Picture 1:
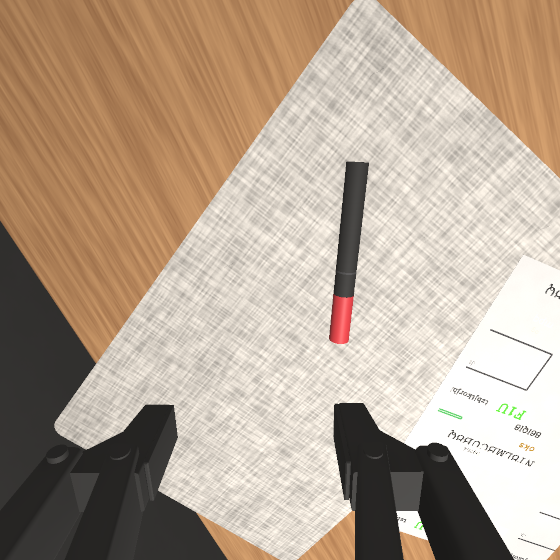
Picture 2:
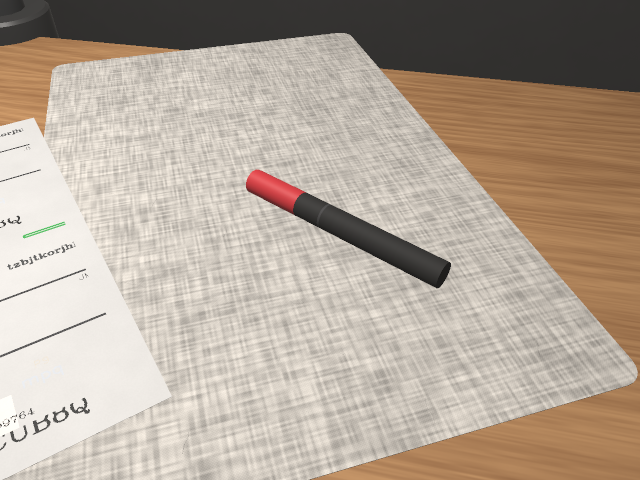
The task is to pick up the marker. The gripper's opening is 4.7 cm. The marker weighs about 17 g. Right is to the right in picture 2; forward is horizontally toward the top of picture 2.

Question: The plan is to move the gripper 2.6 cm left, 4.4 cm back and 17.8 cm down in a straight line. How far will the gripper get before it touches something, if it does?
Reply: All the way
